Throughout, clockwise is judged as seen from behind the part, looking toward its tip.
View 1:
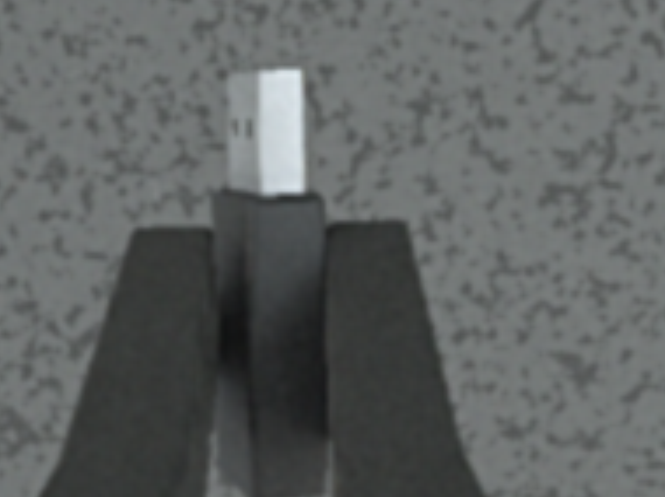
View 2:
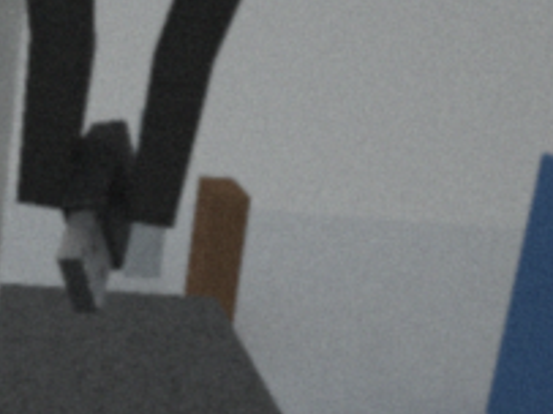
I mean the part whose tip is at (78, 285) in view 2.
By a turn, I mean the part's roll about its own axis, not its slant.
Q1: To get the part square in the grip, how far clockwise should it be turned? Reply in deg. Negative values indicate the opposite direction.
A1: -18
